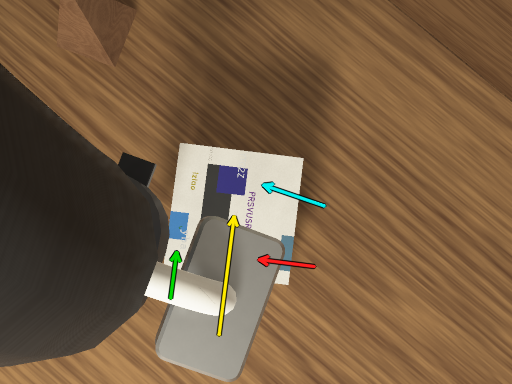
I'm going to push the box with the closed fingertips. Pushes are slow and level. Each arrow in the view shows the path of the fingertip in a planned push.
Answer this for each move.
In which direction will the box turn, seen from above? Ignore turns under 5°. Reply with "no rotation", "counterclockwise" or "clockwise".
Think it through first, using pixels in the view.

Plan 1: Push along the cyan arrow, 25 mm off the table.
Center of mass: [235, 216]
Path: [324, 205] to [263, 185]
Looking along the push, its line passes 27 mm right of the center of mass.
Pushing on the right turns it counterclockwise.
Answer: counterclockwise
